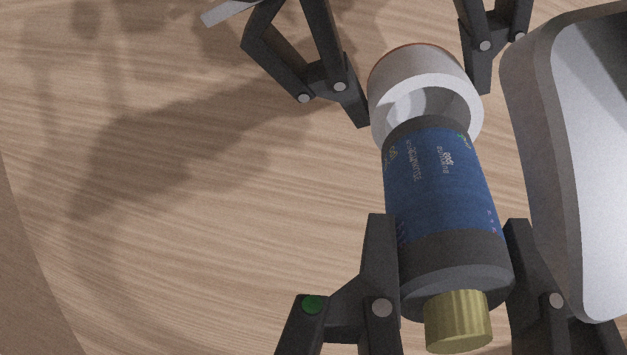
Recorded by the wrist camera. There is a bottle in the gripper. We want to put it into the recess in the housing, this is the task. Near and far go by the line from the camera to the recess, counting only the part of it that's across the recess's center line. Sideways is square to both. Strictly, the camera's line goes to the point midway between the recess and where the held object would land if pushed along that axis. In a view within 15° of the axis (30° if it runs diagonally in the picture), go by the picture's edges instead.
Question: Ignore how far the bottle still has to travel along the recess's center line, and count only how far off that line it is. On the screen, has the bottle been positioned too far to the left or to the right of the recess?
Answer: It has been positioned too far to the left.
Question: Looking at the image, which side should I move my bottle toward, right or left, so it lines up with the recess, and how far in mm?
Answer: Right, 4.0 mm
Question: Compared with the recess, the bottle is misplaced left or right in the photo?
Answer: Left
